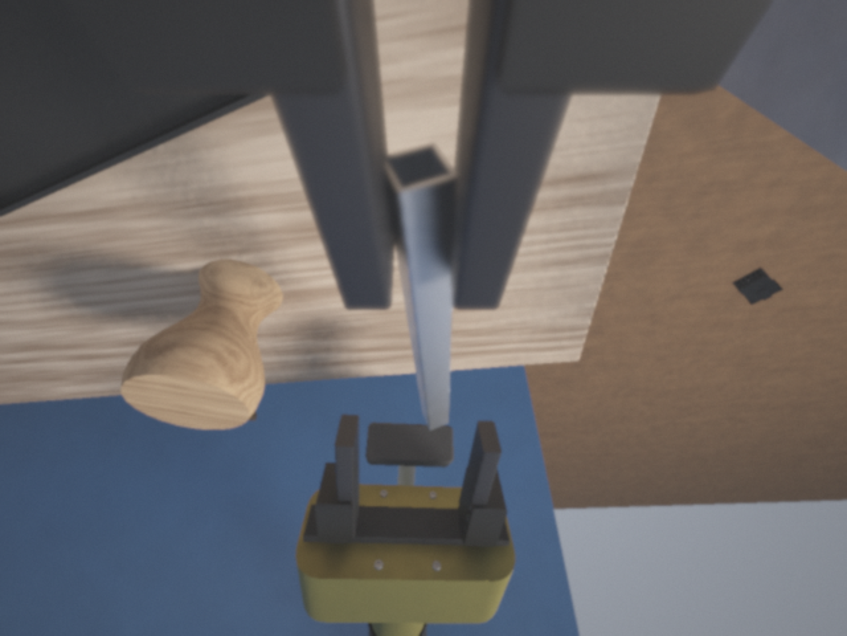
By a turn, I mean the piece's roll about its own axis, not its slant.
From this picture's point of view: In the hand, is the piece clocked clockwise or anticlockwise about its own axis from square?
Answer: Anticlockwise
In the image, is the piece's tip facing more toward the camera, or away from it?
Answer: Away
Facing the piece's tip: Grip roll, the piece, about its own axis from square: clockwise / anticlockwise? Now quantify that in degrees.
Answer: 21 degrees clockwise
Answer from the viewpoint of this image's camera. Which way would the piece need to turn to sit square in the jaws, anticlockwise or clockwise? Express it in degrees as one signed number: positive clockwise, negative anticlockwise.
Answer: 21
